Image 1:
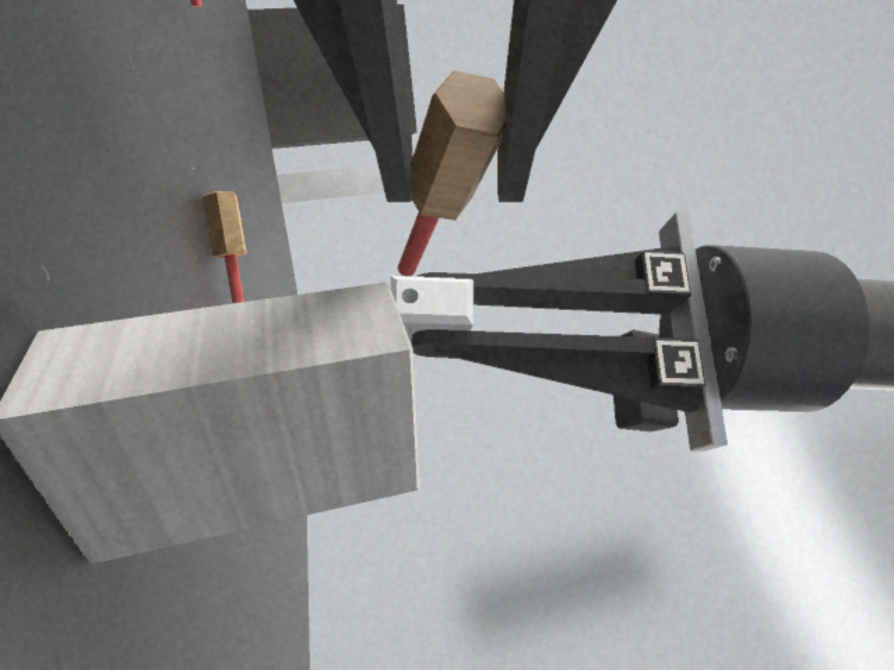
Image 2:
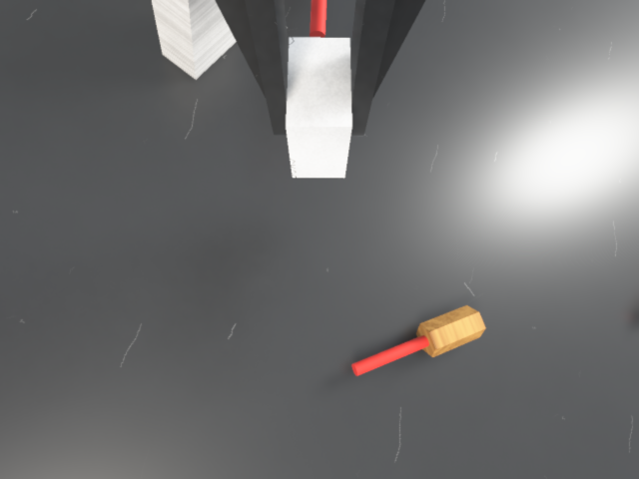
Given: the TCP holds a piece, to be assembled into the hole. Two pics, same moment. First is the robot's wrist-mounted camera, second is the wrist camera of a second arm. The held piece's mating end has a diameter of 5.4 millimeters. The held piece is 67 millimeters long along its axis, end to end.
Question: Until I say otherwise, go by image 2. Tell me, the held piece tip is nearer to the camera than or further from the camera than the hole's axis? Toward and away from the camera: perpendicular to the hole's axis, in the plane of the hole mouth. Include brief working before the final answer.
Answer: Image 2: tip at (317, 35), hole at (320, 83)
Image 1: tip at (406, 268), hole at (410, 295)
Let g be the gap along the axis, d the offset away from image 2's camera, and s the offset to the right in image 2
s ≈ -1.0 mm
In image 2 it looks 15.6 mm out along the axis: 0.77 g - 0.64 d = 15.6
In image 1 it looks -1.6 mm across the axis (right is positive): -1.0 d - 0.05 s = -1.6
Solving: g = 21.6 mm, d = 1.6 mm
Answer: further
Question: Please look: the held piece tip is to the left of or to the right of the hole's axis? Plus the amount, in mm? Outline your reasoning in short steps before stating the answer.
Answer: Tip at (317, 35), hole at (320, 83)
Gap along the axis ≈ 21.7 mm
Pushed straight in, it lands at (316, 87)
Its miss has a component of 3.1 px to the left
Scale that way ≈ 3.02 px/mm
Offset = 3.1 / 3.02 = 1.0 mm
Answer: left, 1.0 mm
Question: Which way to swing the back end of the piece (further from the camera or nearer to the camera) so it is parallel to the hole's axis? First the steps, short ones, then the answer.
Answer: Tip at (317, 35)
10 mm back along its center line: (318, 10)
If it were straight, that would be at (317, 13)
The difference has a component of 4.1 px nearer to the camera
At about 2.42 px/mm, that's 4.1 / 2.42 = 1.7 mm
Its back end leans asin(1.7 / 10) = 10° that way, so its tip points further from the camera
Answer: further
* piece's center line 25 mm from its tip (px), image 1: (425, 222)
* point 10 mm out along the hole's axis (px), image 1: (411, 282)
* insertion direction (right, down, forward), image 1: [-0.09, 0.34, 0.94]
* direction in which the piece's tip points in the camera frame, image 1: [-0.26, 0.36, 0.90]
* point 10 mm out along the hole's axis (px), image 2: (320, 59)
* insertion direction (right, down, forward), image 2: [-0.01, 0.95, -0.31]
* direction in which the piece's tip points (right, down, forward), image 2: [-0.04, 0.99, -0.15]
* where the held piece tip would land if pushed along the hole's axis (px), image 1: (404, 298)
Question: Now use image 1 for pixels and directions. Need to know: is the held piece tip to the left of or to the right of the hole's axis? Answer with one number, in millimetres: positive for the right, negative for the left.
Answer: -1.7
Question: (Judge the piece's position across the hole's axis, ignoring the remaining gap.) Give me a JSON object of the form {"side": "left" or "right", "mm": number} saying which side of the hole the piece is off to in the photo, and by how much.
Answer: {"side": "left", "mm": 1.7}
